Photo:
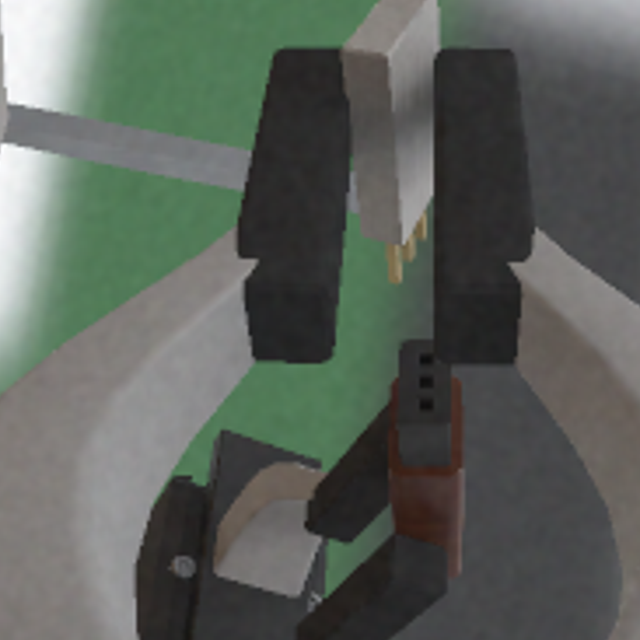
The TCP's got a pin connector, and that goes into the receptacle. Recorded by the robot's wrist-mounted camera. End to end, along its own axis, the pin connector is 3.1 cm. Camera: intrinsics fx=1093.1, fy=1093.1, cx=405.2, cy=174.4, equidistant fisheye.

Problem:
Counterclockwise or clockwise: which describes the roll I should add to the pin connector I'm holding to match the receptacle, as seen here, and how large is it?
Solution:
Counterclockwise, 21.4°.
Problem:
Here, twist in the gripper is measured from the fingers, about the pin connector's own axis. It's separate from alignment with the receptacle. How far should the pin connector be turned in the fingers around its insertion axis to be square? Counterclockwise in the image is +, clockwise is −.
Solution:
21.4°
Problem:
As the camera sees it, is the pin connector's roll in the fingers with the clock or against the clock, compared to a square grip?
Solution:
with the clock
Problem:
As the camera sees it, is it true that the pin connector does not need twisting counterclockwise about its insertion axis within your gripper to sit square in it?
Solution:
No
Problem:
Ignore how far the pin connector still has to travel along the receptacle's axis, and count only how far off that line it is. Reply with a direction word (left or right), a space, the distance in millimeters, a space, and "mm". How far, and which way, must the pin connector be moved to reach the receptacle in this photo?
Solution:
right 1.3 mm
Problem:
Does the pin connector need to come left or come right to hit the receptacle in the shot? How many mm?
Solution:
Right, 1.3 mm
